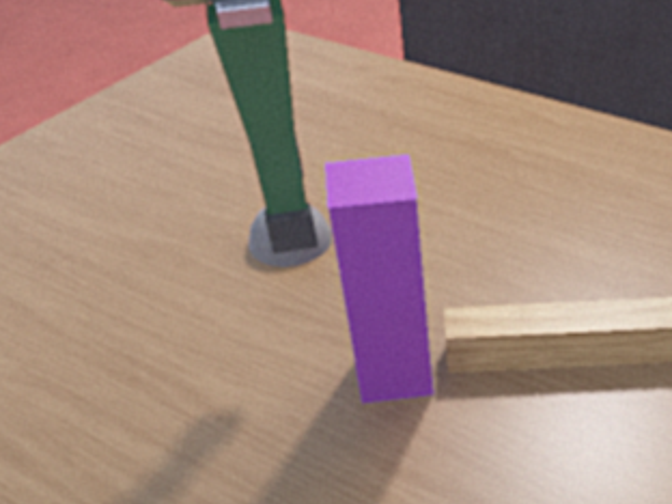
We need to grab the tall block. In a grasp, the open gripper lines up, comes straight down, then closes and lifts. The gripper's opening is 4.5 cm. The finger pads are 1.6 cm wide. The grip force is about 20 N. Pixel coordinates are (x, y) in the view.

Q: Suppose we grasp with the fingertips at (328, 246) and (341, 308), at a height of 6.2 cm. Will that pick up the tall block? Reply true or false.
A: true
